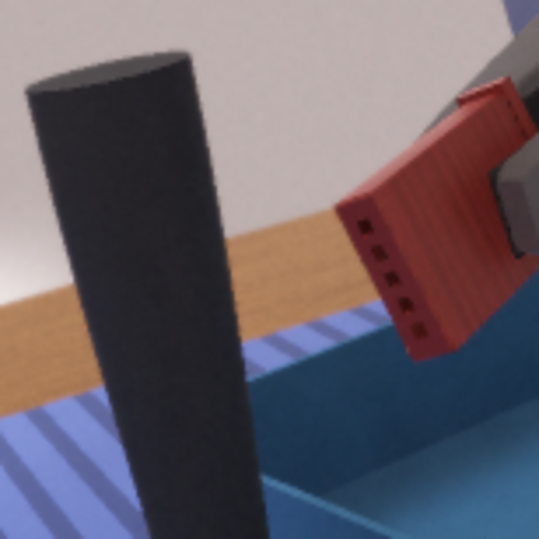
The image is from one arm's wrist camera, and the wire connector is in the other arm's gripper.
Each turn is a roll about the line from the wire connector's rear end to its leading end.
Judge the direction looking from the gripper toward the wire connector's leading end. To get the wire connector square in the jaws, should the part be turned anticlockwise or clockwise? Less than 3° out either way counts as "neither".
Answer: Anticlockwise
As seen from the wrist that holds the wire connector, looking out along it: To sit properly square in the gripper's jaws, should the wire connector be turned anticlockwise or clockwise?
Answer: Anticlockwise
